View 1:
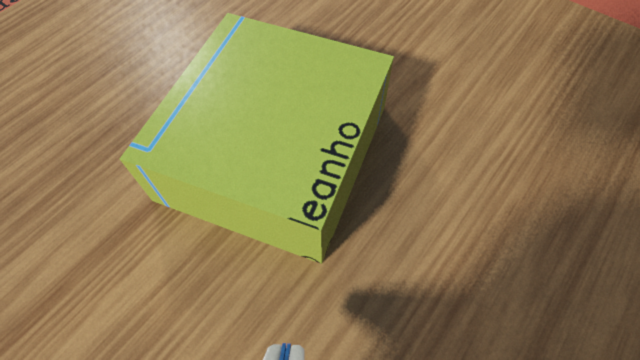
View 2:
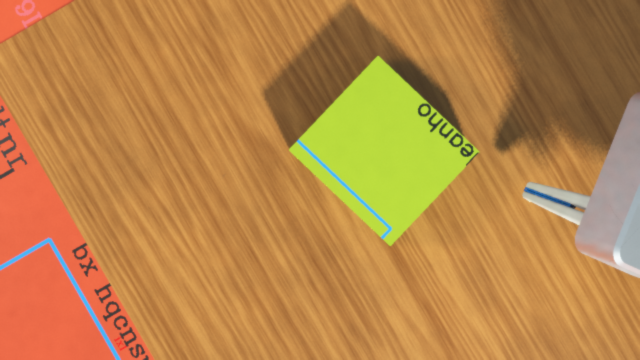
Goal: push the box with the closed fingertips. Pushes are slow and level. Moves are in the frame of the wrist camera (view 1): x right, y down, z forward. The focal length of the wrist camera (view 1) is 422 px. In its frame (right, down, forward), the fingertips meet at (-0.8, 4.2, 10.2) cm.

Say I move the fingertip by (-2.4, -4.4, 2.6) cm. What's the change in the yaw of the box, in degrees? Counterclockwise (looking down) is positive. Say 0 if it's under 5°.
-12
